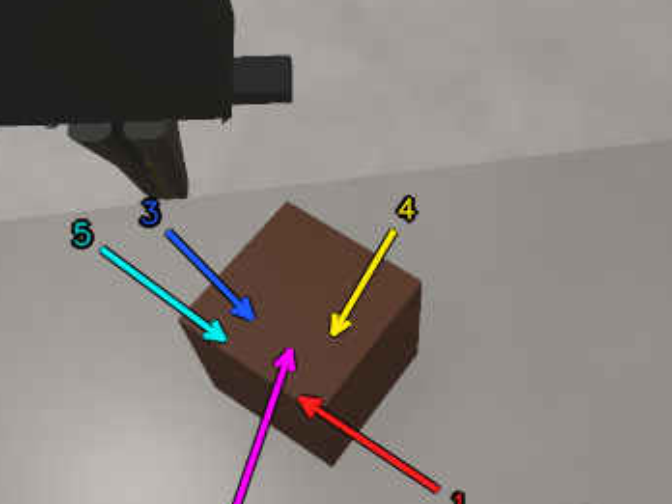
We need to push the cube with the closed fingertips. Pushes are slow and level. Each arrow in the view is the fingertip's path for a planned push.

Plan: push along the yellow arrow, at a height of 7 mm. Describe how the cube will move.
It slides along with almost no turn.
